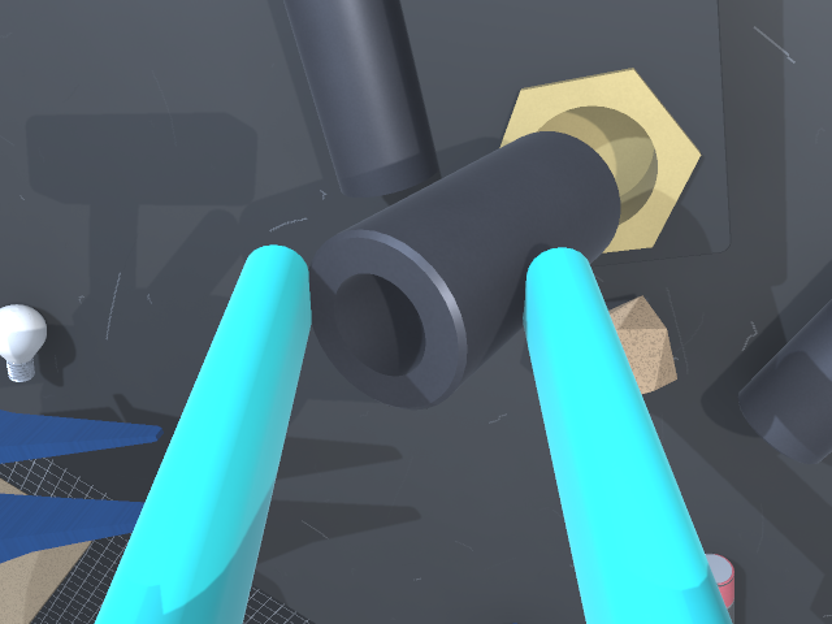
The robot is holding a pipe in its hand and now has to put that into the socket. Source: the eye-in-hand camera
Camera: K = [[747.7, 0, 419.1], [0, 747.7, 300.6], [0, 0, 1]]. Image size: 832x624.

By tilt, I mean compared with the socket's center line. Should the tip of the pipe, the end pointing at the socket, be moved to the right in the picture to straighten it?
No

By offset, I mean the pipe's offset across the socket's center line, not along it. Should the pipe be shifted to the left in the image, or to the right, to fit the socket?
It should be shifted to the right.

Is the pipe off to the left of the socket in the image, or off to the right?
It's off to the left.

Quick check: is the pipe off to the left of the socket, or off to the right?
It's off to the left.

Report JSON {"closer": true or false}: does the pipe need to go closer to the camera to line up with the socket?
{"closer": false}

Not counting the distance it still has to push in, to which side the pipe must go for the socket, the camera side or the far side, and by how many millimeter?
To the far side, 4.0 mm.

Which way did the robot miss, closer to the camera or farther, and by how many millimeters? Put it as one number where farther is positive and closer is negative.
-4.0 mm
